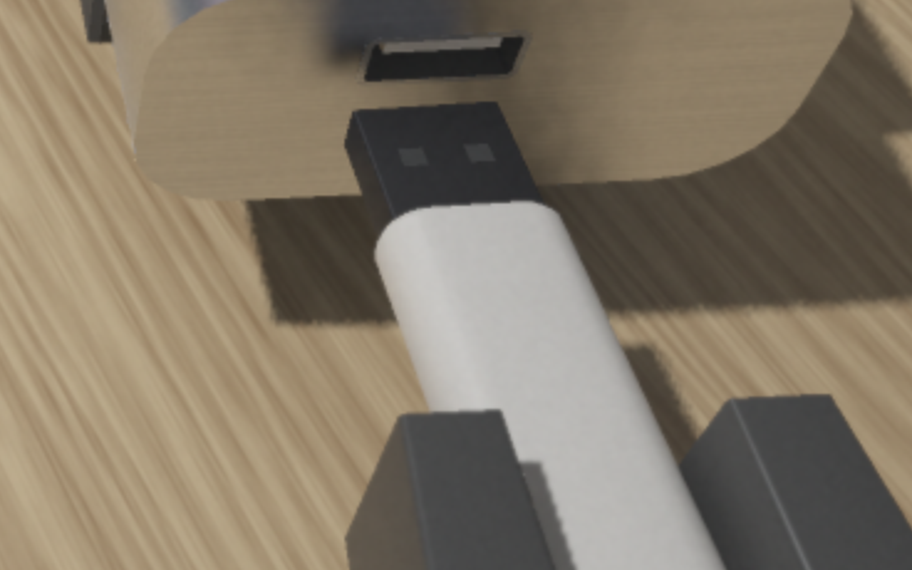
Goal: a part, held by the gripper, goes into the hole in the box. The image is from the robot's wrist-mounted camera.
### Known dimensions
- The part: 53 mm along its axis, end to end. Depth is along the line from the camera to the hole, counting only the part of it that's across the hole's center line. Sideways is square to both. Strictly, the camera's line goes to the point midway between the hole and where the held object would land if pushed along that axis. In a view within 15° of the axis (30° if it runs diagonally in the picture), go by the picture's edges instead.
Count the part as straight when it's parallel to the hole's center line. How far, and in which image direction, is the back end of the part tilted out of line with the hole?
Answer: 2° to the right
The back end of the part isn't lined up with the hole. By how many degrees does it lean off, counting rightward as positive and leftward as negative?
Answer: +2°
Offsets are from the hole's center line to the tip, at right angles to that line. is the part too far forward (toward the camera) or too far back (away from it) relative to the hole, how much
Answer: too far back, 2 mm
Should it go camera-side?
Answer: Yes.
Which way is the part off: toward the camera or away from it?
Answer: Away from the camera, 2 mm.
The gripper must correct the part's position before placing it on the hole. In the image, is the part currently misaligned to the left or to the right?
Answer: To the left
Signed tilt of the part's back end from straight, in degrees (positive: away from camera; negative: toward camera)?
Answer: -4°
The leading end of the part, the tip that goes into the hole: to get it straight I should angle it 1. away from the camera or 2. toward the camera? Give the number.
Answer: 2
